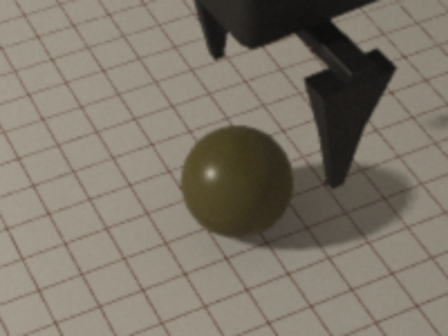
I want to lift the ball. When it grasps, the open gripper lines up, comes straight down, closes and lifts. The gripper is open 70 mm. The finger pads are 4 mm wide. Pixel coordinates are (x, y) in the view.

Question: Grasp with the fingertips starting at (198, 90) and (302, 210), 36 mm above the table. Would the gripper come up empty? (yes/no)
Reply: yes
